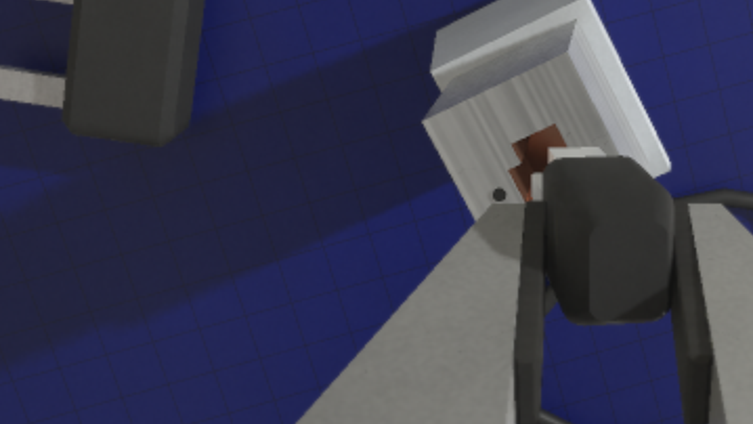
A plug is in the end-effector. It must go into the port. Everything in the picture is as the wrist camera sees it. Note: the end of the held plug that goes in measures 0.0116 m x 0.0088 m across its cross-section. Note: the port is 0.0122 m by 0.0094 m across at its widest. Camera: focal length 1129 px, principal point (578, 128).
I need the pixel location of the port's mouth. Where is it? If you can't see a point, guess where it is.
(551, 170)

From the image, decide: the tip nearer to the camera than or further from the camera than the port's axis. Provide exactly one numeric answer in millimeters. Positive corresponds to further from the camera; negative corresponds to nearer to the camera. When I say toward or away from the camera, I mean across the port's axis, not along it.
-2.6

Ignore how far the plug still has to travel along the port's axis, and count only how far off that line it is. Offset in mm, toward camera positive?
2.6 mm

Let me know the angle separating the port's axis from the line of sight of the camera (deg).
18

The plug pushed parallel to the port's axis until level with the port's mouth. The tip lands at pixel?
(578, 158)

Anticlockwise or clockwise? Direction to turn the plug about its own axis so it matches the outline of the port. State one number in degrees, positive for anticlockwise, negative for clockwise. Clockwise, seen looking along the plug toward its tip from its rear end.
26

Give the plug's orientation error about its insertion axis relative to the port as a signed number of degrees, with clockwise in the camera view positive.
26°

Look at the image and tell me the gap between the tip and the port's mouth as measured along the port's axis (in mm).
14.7

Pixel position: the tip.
(573, 190)

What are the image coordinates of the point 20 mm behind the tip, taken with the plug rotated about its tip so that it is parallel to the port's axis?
(564, 245)

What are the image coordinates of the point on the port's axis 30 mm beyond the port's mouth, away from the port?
(534, 245)

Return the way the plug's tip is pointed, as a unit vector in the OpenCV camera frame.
[-0.15, -0.16, 0.98]

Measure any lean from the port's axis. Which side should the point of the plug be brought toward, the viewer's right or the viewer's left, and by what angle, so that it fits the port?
The viewer's right, 10°

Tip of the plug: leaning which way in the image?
Left

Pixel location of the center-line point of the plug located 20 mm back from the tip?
(598, 227)

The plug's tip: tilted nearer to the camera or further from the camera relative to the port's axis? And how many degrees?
8° further

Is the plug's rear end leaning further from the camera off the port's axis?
no
